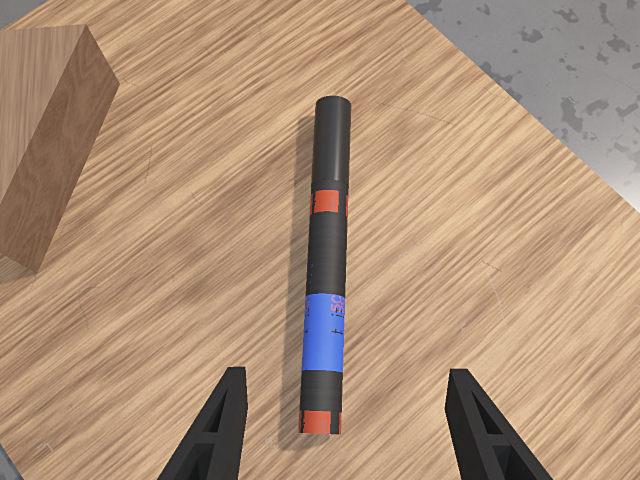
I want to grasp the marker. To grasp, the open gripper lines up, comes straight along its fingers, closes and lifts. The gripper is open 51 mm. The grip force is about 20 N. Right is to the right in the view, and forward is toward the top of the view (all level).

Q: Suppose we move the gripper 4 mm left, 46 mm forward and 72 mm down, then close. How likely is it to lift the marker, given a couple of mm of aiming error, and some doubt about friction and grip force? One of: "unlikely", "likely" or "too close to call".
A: likely

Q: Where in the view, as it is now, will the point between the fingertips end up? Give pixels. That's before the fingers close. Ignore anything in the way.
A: (326, 281)
